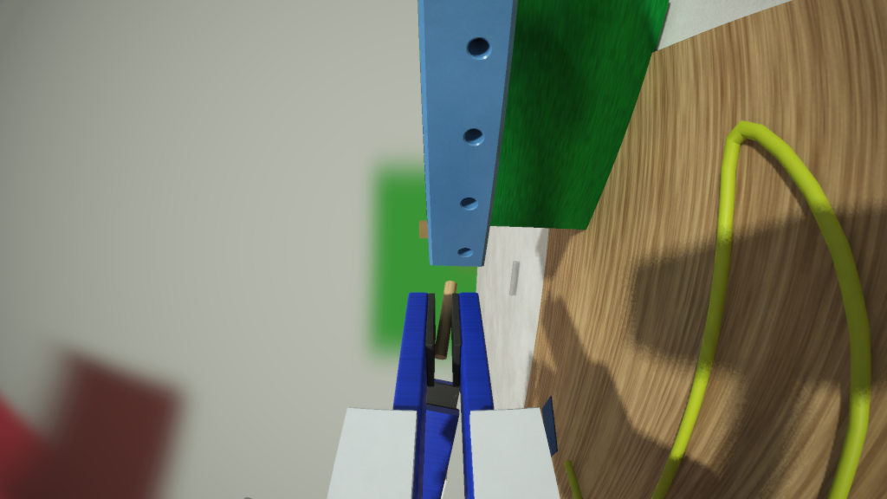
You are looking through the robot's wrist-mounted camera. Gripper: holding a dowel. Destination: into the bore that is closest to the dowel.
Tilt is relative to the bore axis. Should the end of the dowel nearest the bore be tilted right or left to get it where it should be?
left
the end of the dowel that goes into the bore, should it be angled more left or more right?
left
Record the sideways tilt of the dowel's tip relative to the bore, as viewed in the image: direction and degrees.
Right, 6°
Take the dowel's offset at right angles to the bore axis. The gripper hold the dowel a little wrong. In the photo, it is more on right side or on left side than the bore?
Left side
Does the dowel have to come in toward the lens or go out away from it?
in
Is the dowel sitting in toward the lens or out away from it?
out
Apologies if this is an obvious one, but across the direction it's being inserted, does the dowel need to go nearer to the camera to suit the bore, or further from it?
nearer
